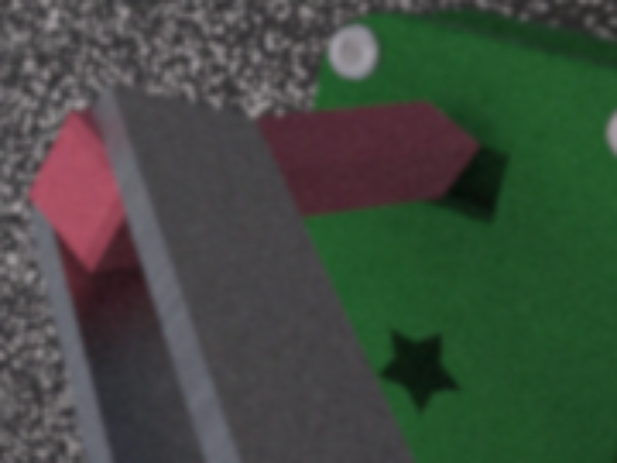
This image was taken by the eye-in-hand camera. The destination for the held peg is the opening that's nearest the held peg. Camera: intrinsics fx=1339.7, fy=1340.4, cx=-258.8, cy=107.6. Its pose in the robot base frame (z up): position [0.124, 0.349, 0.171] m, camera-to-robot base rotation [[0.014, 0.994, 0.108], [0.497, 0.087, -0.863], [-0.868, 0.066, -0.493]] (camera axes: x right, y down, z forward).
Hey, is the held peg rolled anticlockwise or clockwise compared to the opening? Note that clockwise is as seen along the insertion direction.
clockwise
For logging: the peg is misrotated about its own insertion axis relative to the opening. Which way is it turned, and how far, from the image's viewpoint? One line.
clockwise 22 degrees
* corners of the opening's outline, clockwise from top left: (439, 133), (508, 155), (490, 225), (423, 200)
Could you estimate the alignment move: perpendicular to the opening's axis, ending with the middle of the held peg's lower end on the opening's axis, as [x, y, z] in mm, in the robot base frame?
[4.0, 0.1, 0.0]
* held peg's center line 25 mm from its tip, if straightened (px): (290, 168)
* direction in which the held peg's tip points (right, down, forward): [0.88, -0.06, 0.48]
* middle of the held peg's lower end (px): (434, 148)
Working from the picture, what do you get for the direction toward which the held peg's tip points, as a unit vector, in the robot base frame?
[0.00, 0.02, -1.00]
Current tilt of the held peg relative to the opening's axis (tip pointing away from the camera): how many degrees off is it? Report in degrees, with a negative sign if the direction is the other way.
-1
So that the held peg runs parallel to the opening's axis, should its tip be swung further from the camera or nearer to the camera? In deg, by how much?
1° further
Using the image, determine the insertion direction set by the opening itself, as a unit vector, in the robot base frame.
[0.00, 0.00, -1.00]
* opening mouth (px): (464, 178)
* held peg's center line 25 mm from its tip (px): (286, 166)
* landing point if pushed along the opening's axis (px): (464, 144)
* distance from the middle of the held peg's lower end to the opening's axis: 4 mm
